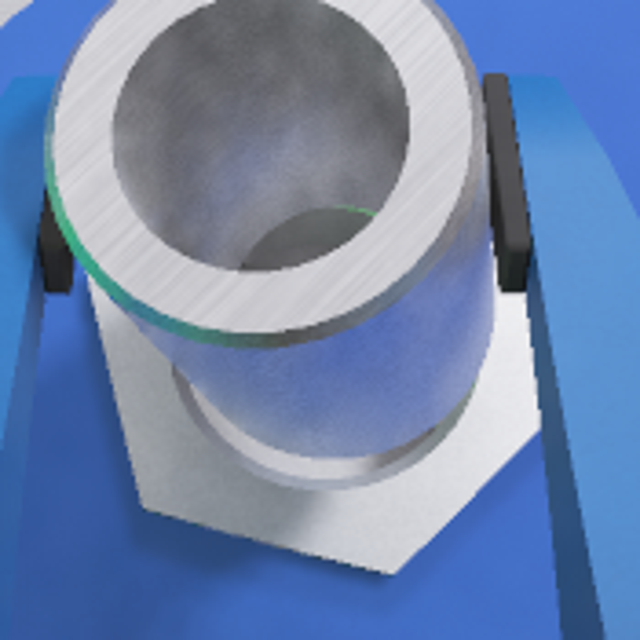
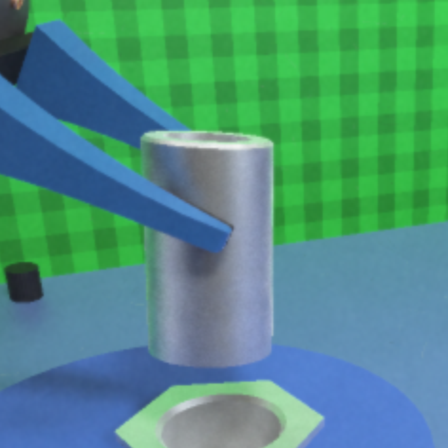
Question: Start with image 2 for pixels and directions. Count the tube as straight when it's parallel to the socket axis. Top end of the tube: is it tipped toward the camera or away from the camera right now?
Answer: away
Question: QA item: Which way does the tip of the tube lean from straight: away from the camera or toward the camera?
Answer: The tip leans 8° toward the camera.
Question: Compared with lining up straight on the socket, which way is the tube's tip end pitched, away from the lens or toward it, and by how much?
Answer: Toward the lens, 8°
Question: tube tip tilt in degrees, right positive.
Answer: -4
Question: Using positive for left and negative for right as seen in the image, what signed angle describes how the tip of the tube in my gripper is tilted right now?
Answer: 4°
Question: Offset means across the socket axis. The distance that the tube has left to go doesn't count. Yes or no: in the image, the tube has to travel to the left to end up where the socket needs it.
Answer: No
